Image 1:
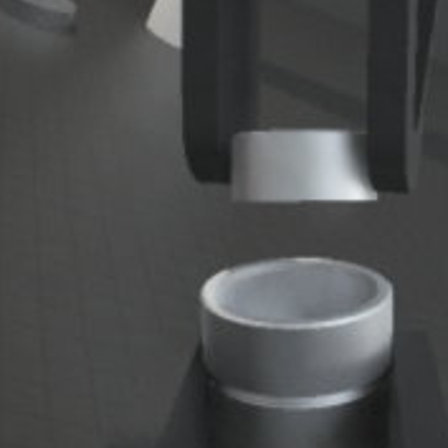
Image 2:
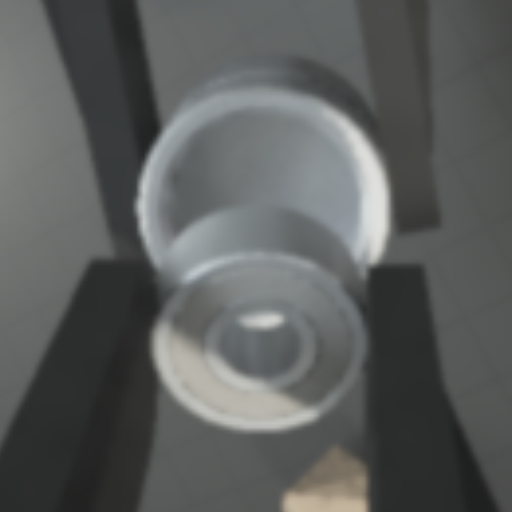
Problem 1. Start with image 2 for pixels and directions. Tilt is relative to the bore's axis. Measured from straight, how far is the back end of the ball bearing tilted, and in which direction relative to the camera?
14°, away from the camera

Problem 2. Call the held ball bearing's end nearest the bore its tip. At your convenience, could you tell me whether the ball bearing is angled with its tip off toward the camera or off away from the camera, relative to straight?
Toward

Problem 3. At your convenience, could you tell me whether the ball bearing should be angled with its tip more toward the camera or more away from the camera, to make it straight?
Away

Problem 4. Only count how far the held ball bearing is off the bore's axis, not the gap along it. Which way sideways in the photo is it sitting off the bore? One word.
right

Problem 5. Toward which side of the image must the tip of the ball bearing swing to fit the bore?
Right

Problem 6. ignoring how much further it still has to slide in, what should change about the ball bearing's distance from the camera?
make it closer
